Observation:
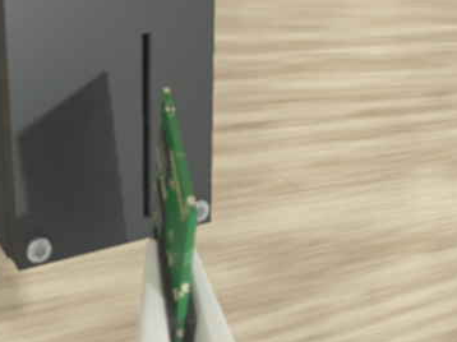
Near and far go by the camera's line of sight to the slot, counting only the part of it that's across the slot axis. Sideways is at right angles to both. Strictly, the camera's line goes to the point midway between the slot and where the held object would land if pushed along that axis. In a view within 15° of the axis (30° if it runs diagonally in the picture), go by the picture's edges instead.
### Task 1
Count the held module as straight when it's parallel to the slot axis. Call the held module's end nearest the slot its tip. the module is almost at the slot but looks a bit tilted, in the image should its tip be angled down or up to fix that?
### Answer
its tip should be angled down.
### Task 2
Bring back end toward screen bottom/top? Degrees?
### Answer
Toward screen top, 27°
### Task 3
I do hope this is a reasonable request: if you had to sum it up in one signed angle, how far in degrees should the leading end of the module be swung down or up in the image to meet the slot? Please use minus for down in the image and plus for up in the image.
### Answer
-27°
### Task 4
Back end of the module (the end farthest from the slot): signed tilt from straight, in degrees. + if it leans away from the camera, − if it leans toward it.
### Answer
-13°
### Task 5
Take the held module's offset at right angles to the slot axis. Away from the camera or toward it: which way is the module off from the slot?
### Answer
toward
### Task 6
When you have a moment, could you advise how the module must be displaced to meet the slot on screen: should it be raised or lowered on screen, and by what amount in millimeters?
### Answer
Raised, 10.0 mm
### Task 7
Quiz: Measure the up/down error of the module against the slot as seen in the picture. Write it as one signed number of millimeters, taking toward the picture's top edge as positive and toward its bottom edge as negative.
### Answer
-10.0 mm
